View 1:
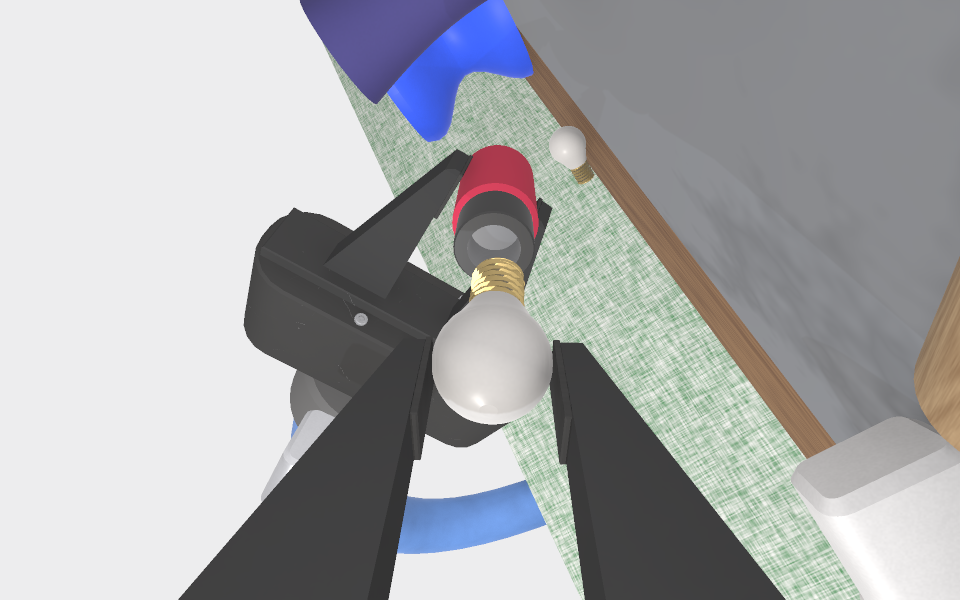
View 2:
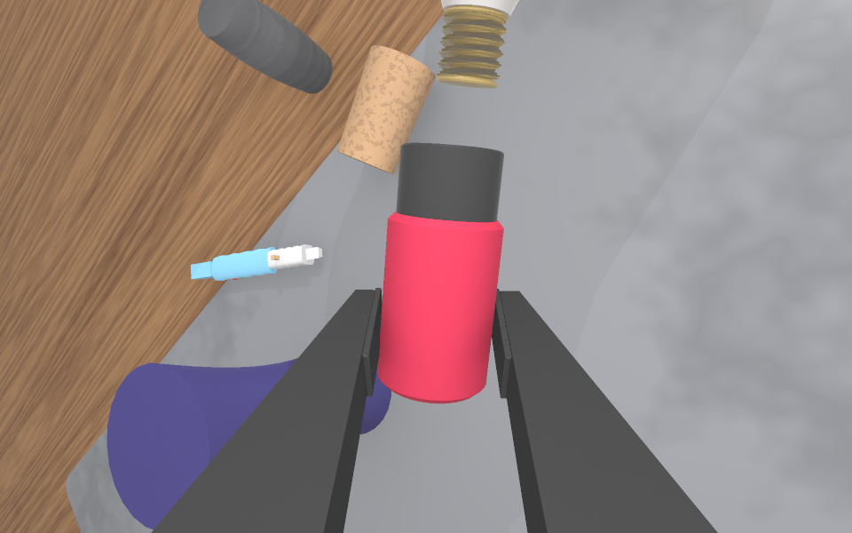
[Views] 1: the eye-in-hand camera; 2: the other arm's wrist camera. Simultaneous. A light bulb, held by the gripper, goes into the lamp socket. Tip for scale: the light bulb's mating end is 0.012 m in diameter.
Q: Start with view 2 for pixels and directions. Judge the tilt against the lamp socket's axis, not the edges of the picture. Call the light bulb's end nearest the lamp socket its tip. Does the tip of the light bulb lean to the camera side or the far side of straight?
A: It leans to the far side, by 7°.
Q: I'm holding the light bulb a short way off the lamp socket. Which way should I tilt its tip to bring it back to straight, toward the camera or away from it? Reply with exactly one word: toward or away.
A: toward
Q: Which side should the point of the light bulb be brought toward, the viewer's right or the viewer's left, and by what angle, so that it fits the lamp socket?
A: The viewer's right, 2°
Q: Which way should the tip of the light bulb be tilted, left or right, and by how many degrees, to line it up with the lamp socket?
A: Right, 2 degrees
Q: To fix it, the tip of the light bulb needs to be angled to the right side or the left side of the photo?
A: It needs to be angled to the right side.
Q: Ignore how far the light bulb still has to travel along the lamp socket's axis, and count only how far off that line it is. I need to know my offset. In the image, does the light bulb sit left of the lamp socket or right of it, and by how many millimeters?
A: Right of it, 1.6 mm
